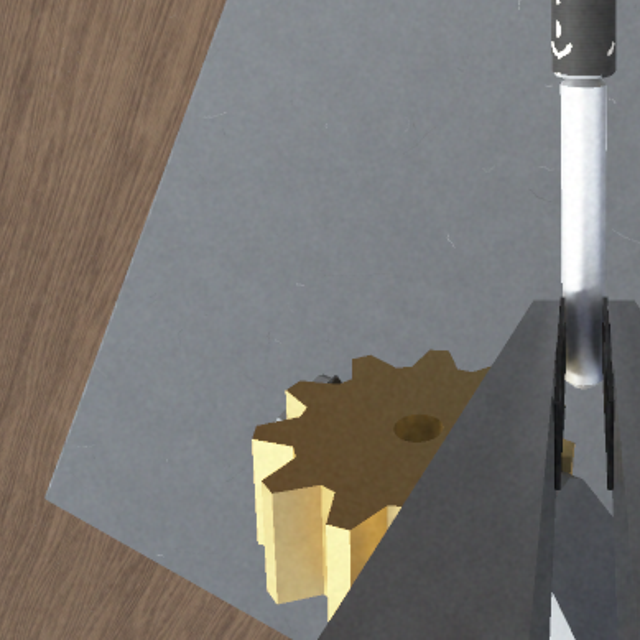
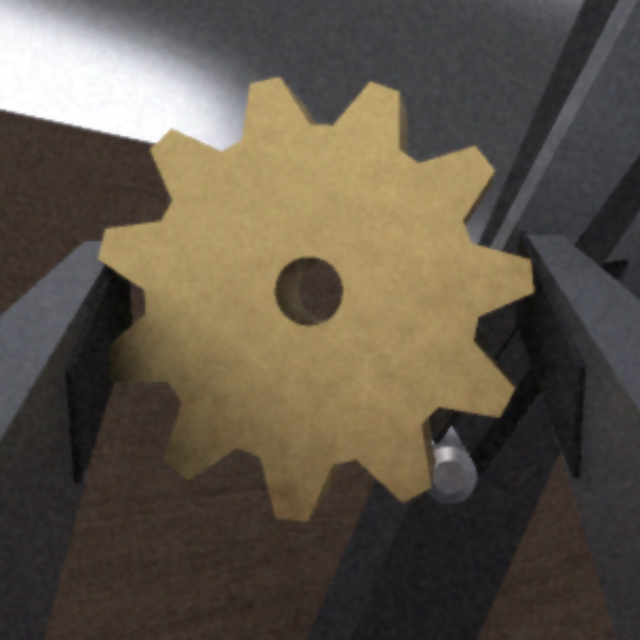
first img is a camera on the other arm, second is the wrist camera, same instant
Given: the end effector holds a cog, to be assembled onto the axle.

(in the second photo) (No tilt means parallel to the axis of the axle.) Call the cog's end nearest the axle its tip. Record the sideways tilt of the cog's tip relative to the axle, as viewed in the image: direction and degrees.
Right, 5°
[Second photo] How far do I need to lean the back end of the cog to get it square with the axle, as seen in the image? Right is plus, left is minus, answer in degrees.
5°
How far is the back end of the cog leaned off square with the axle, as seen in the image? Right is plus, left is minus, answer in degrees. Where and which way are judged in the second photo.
-5°
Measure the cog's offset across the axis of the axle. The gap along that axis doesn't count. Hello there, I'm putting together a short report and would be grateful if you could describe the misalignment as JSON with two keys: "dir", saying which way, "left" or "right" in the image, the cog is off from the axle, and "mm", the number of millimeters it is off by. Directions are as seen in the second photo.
{"dir": "left", "mm": 16}
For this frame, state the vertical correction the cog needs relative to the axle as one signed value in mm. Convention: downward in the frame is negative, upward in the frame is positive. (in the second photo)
-24 mm
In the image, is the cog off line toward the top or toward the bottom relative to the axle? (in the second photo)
Toward the top
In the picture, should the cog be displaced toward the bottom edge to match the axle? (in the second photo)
Yes
